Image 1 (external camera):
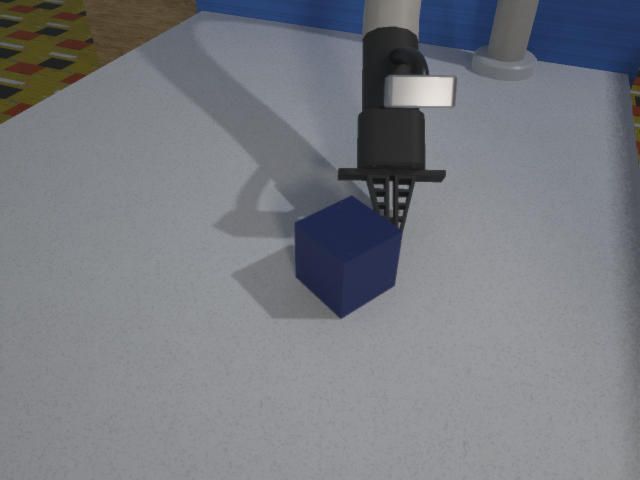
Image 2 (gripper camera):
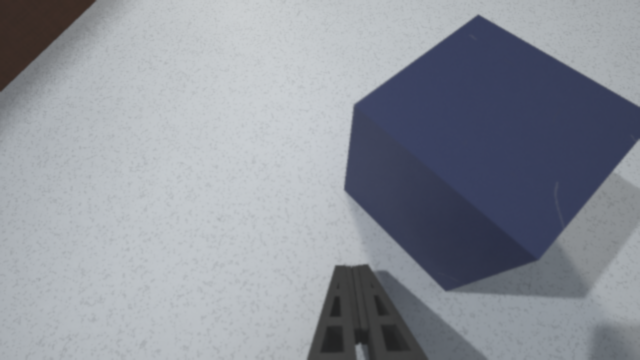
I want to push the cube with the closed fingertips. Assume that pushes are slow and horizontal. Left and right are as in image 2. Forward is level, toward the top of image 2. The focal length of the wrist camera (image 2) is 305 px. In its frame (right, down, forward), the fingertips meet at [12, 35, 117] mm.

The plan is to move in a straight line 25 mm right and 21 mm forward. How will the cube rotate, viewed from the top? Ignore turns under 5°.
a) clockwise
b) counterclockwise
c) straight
c

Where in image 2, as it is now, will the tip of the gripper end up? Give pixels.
[409, 218]
